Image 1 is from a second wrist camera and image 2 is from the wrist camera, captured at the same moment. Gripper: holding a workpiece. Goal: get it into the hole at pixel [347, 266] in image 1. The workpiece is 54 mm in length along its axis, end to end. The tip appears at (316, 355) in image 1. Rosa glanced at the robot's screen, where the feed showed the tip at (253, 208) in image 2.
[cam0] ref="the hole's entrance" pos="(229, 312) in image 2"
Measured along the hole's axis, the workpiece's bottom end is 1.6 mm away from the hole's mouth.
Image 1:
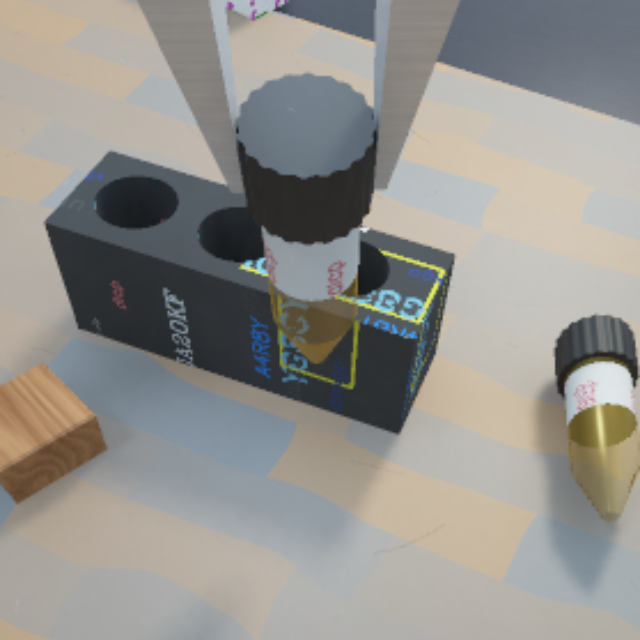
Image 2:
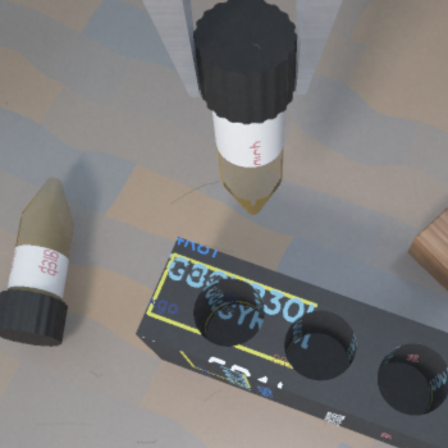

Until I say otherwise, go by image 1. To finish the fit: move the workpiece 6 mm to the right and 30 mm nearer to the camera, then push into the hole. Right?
Not yet. That move goes the wrong way. Swing the workpiece's back end 2° to the right and 10° further from the camera, pivoting on its tip. Move the workpiece 6 mm to the right and 30 mm further from the camera. Then guide it straight in.
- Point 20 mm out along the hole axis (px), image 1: (351, 185)
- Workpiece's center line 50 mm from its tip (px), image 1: (307, 149)
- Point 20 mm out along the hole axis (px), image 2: (219, 287)
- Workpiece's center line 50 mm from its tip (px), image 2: (246, 54)
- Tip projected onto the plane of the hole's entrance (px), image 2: (253, 211)
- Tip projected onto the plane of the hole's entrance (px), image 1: (316, 360)
